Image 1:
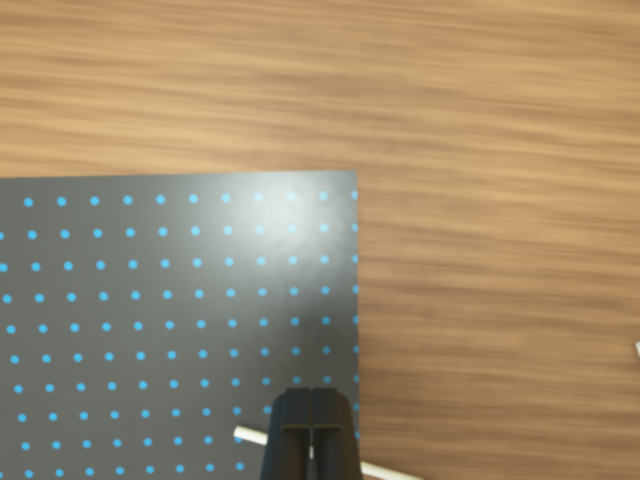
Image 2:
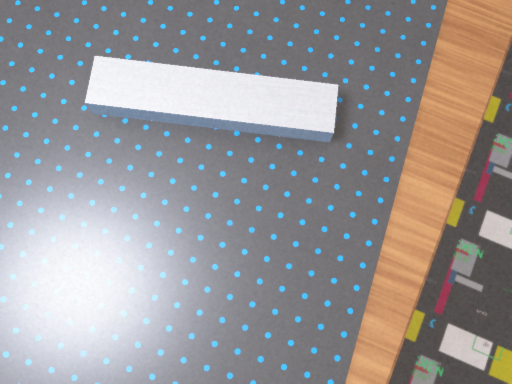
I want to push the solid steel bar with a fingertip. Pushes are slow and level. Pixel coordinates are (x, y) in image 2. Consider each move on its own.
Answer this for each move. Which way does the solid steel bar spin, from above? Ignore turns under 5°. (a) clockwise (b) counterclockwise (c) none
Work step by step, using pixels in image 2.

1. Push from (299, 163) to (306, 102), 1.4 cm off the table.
Center of mass: (213, 99)
Looking along the push, its line passes 5.8 cm right of the center of mass.
Pushing on the right turns it counterclockwise.
Answer: b

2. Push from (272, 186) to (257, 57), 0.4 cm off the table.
Center of mass: (213, 99)
Looking along the push, its line passes 3.1 cm right of the center of mass.
Pushing on the right turns it counterclockwise.
Answer: b

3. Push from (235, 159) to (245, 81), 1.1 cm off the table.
Center of mass: (213, 99)
Looking along the push, its line passes 1.9 cm right of the center of mass.
Pushing on the right turns it counterclockwise.
Answer: b

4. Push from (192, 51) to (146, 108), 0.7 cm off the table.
Center of mass: (213, 99)
Looking along the push, its line passes 3.1 cm right of the center of mass.
Pushing on the right turns it counterclockwise.
Answer: b

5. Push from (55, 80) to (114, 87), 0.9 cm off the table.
Center of mass: (213, 99)
The line of the push goes through the center of mass.
That leaves almost no lever to turn it.
Answer: c
